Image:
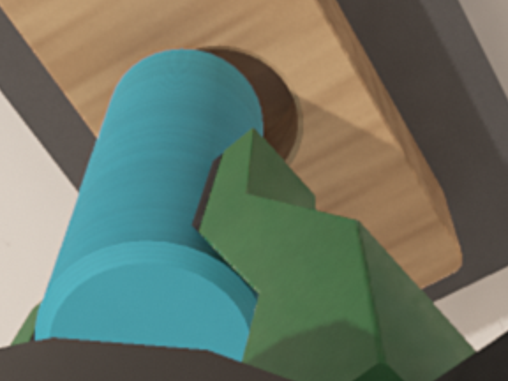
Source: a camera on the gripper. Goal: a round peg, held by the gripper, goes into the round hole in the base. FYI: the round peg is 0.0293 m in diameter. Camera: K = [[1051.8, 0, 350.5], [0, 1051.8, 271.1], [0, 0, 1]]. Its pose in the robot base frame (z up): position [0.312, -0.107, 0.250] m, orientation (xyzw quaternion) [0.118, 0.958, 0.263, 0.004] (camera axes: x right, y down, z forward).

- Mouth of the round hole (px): (222, 124)
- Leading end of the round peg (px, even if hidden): (186, 119)
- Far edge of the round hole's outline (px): (210, 191)
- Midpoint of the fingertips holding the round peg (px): (169, 253)
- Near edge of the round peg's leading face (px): (196, 57)
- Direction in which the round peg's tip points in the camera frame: [-0.08, -0.48, 0.87]
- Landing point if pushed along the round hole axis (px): (186, 118)
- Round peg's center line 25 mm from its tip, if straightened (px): (174, 174)
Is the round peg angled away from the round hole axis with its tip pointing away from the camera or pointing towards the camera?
Away
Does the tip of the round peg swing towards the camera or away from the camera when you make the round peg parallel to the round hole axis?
Towards
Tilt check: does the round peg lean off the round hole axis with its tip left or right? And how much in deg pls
1° left
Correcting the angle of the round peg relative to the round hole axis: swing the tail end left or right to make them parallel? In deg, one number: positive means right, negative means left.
-1
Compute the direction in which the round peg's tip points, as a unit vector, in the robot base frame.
[0.03, 0.02, -1.00]
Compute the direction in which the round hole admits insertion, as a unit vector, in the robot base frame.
[0.00, 0.00, -1.00]
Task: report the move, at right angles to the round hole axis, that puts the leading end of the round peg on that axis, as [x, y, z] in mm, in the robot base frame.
[-6.4, 2.9, 0.0]
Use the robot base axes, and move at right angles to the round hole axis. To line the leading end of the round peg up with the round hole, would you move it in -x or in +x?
-x
